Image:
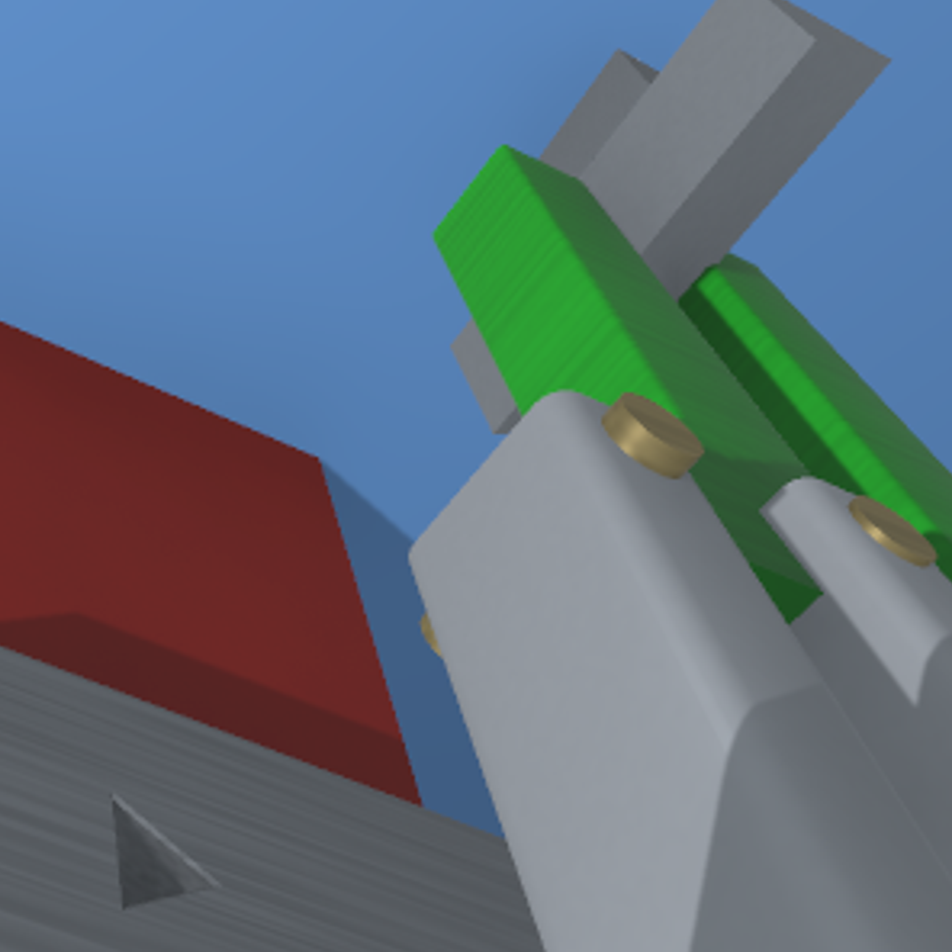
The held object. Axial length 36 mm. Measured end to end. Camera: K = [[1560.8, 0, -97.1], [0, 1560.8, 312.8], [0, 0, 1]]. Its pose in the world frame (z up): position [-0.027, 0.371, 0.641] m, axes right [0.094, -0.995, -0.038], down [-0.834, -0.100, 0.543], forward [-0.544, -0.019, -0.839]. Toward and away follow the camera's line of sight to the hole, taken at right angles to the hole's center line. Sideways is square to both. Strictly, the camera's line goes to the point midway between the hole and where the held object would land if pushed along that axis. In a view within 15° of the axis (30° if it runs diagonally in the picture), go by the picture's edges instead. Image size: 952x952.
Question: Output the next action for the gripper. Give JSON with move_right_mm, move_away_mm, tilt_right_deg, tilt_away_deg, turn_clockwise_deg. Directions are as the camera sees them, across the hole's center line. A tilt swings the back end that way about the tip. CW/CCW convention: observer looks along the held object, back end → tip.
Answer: {"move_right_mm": 3.3, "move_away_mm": -4.6, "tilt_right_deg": 2, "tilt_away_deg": 2, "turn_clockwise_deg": 2}

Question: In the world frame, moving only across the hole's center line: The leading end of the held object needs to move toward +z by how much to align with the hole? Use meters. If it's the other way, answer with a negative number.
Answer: 0.0056

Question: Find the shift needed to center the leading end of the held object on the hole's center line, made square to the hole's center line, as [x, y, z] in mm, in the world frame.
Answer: [0.0, 0.0, 5.6]

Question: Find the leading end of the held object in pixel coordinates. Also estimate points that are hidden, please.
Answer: (506, 402)

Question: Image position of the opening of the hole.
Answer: (152, 860)

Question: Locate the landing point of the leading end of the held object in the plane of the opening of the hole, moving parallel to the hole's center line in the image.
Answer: (146, 813)

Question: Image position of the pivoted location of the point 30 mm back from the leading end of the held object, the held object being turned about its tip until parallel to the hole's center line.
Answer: (768, 102)

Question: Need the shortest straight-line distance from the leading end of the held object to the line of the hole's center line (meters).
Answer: 0.0056 m
